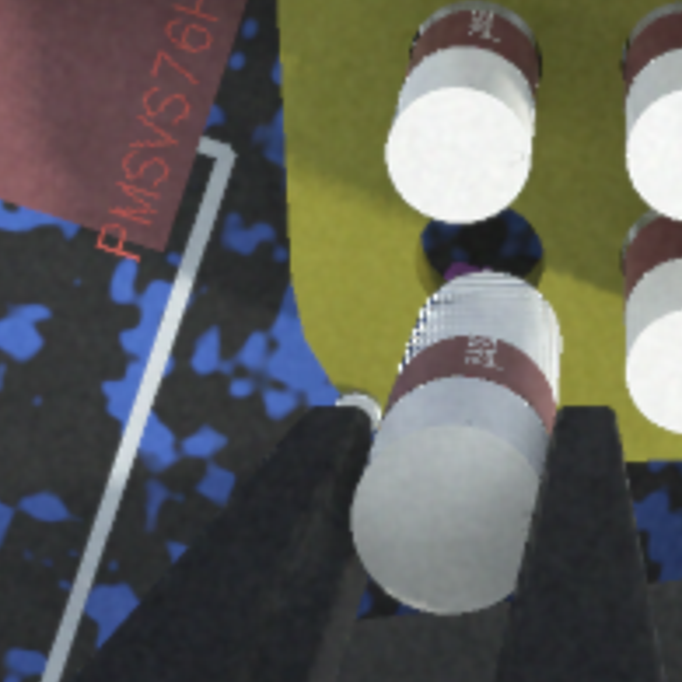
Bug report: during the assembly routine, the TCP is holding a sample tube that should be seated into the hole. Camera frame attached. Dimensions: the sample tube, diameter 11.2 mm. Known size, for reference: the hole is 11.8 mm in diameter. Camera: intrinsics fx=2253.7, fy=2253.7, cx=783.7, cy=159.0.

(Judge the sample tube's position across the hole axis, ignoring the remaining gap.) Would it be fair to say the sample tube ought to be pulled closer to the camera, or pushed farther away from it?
pushed
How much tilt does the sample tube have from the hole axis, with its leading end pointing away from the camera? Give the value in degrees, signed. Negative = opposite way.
11
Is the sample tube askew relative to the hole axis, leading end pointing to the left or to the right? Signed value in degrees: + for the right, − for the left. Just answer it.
1
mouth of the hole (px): [479, 260]
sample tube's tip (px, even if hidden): [487, 340]
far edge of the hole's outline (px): [472, 319]
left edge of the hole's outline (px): [415, 252]
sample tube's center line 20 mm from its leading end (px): [473, 408]
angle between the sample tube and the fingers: 11°
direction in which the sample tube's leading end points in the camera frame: [-0.08, -0.15, 0.99]
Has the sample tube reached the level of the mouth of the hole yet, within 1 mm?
no
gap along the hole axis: 33.3 mm
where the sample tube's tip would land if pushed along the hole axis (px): [506, 190]
